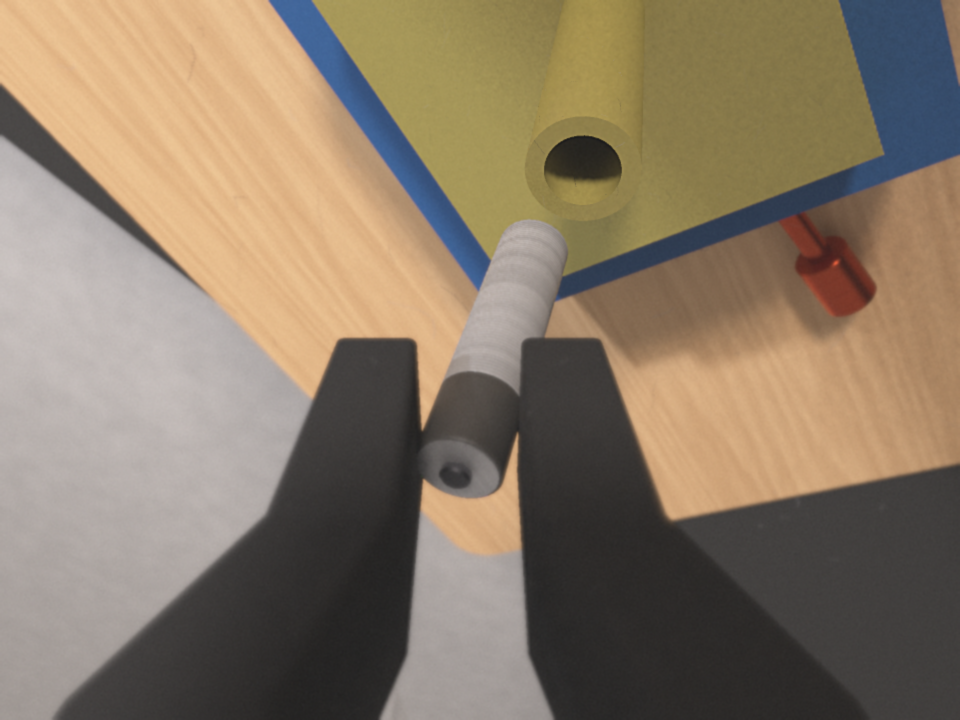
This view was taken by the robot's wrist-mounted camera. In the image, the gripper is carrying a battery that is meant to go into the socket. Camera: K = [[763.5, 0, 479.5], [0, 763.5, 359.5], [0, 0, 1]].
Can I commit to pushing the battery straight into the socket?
Not yet. Swing the battery's back end 5° right, pivoting on its tip. Shift the battery 5.3 mm right and 9.8 mm closer to the camera. Then push it straight in.

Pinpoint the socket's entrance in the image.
(582, 171)

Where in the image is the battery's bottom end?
(534, 248)

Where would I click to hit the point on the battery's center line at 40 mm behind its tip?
(466, 444)

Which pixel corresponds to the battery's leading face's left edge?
(501, 241)

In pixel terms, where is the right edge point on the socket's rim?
(621, 176)

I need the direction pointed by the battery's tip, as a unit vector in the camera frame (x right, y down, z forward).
[0.24, -0.66, 0.71]

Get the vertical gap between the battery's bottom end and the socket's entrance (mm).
7.3 mm

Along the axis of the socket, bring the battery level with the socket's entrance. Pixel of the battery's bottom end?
(539, 221)
